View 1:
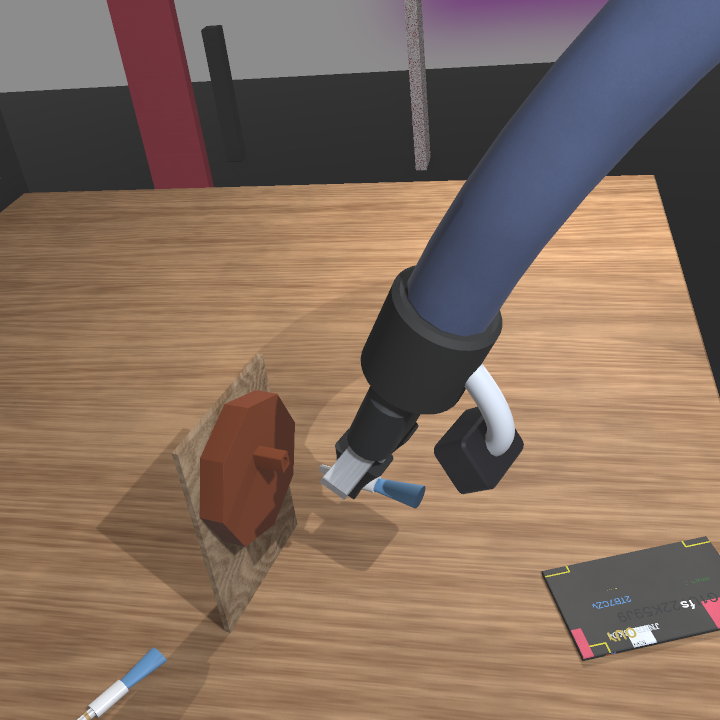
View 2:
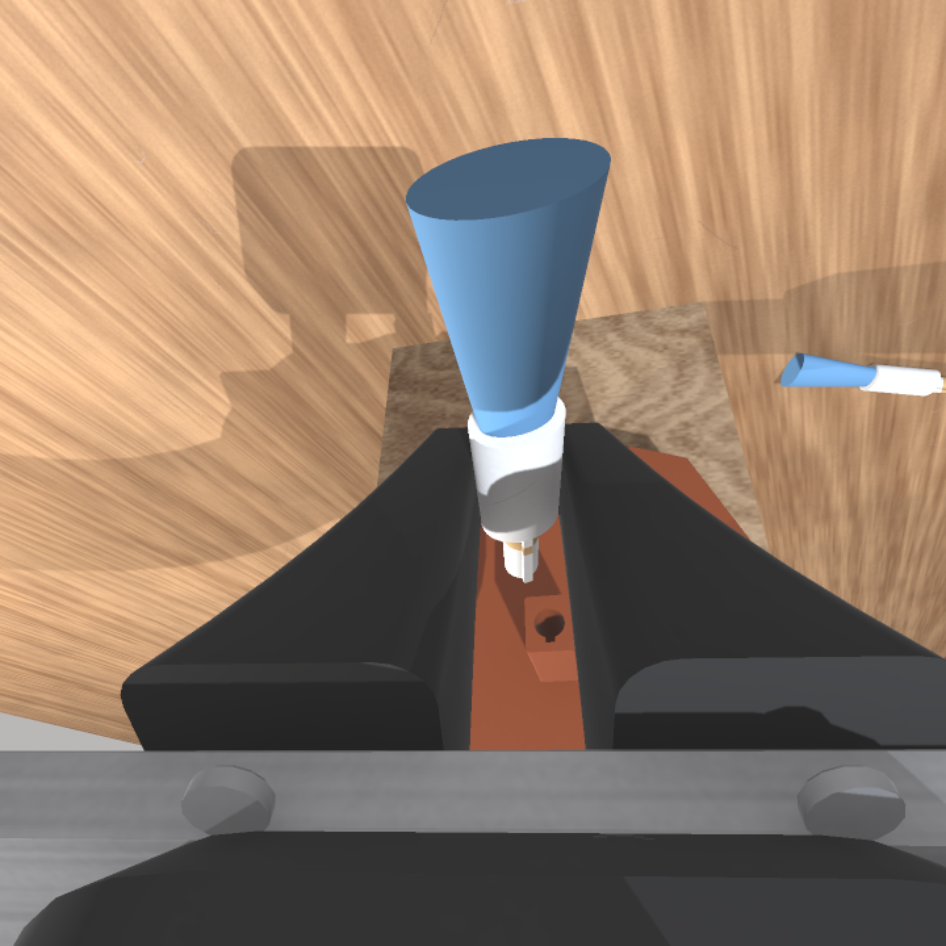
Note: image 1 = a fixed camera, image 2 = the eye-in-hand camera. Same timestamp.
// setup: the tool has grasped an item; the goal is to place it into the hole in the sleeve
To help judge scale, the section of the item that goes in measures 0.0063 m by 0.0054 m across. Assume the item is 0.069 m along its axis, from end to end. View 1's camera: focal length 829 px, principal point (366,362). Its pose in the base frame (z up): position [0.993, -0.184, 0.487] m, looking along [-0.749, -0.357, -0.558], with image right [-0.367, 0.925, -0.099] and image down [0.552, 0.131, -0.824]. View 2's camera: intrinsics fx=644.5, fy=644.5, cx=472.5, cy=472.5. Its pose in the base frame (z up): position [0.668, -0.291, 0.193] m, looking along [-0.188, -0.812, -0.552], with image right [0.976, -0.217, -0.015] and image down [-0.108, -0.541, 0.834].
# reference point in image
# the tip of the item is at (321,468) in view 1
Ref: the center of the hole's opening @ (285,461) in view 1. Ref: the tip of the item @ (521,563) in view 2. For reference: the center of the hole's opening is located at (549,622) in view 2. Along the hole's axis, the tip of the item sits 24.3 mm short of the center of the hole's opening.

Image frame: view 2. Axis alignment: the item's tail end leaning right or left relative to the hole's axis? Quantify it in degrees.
right, 7°

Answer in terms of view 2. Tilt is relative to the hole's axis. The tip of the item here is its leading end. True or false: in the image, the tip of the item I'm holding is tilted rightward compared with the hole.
False

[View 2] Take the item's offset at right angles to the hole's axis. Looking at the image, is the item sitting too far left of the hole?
Yes

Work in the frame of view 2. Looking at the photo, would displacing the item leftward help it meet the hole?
No

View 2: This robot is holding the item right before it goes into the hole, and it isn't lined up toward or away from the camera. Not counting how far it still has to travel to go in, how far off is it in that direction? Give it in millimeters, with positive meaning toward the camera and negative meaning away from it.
-2 mm

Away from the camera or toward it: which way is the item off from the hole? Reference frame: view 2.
away

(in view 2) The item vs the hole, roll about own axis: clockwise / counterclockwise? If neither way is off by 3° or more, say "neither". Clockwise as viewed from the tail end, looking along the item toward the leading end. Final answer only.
counterclockwise

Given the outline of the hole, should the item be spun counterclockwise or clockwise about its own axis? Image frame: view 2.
clockwise

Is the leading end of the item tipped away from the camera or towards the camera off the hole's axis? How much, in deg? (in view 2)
away, 4°
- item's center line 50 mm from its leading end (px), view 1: (391,489)
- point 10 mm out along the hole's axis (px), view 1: (299,464)
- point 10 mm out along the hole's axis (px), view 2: (542,603)
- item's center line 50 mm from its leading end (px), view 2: (514,354)
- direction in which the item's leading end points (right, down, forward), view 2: [0.08, 0.52, 0.85]
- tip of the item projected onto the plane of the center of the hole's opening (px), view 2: (540,616)
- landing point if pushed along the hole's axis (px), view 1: (286,461)
